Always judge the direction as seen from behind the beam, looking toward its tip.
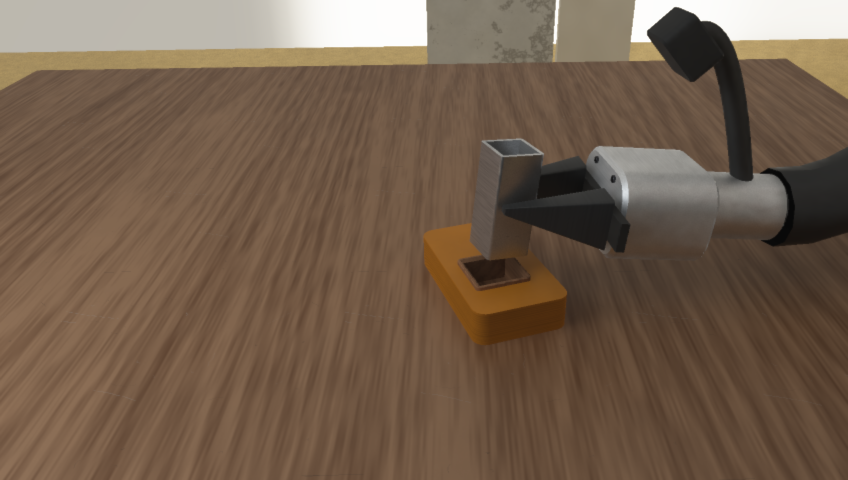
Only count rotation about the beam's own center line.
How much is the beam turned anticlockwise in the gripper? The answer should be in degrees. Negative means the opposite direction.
16
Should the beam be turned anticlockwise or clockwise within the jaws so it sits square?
clockwise
